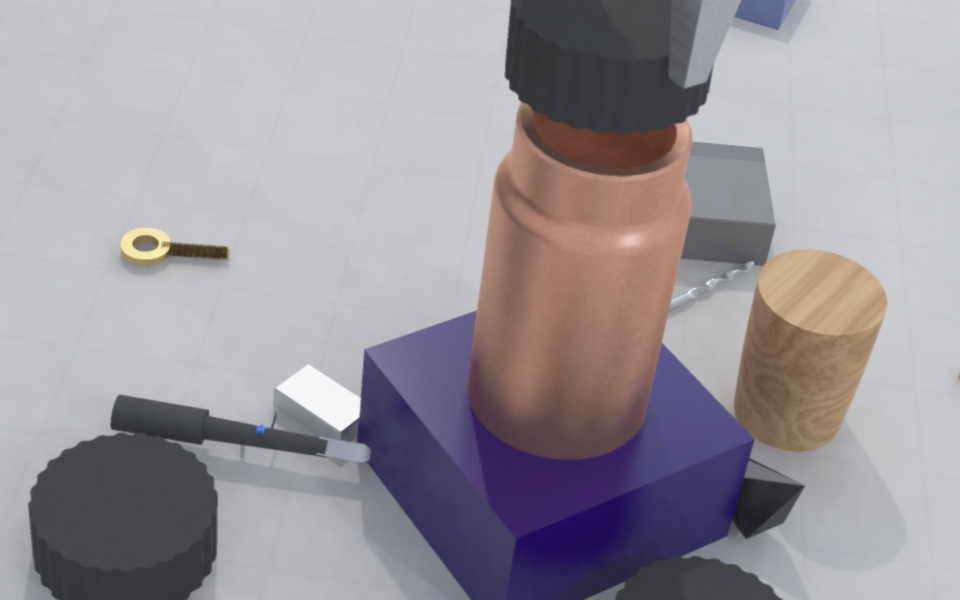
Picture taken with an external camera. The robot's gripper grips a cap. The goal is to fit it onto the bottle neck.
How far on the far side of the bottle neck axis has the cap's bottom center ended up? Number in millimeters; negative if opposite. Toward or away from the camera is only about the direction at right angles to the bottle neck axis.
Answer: 4.9
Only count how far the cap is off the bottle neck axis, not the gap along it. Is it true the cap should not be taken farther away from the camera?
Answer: Yes
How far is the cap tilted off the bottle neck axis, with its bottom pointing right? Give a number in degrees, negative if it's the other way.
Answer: 2
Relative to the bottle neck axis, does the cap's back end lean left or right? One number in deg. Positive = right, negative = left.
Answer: -2
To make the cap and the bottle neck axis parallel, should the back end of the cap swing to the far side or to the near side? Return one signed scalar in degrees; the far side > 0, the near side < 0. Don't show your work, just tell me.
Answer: -3
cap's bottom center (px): (606, 78)
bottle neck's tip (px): (605, 123)
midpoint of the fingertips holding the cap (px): (615, 27)
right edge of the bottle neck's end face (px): (689, 138)
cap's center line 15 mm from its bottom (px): (612, 32)
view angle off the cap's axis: 59 deg
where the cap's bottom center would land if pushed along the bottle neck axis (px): (600, 113)
